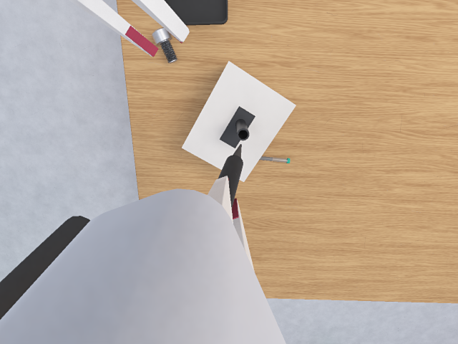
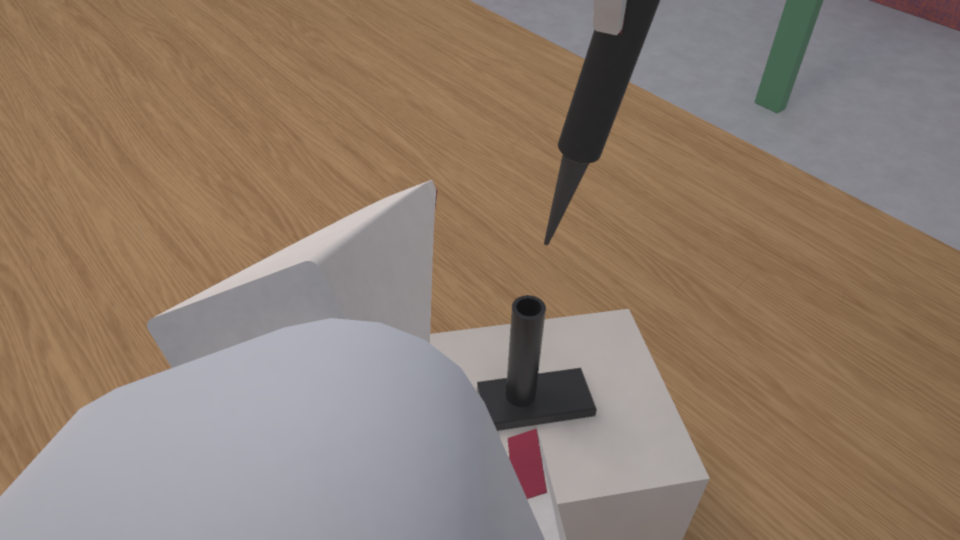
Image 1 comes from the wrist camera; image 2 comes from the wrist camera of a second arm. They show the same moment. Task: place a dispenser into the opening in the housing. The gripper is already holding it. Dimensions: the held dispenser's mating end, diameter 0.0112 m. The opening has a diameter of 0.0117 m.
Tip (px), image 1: (240, 144)
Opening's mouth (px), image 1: (243, 134)
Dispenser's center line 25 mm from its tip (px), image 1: (237, 153)
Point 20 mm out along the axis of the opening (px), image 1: (244, 138)
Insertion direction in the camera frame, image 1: [0.00, -0.38, 0.93]
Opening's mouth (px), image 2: (528, 307)
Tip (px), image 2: (546, 243)
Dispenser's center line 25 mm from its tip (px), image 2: (561, 199)
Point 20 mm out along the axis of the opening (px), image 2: (531, 275)
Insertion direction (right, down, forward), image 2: [-0.02, 0.73, 0.68]
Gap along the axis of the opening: 41 mm
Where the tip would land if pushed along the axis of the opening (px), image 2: (538, 311)
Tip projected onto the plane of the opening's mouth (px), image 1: (239, 135)
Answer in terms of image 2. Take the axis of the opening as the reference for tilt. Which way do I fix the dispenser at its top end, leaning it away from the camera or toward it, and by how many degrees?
Away from the camera, 3°
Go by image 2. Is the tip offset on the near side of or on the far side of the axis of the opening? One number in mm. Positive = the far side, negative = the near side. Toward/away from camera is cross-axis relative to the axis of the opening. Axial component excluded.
-2
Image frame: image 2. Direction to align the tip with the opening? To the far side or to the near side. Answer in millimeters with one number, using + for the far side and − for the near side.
2
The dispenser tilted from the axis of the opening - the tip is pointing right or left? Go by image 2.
Left
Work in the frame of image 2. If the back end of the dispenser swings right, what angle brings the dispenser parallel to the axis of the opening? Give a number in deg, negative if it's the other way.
-10
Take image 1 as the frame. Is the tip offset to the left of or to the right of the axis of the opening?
Left
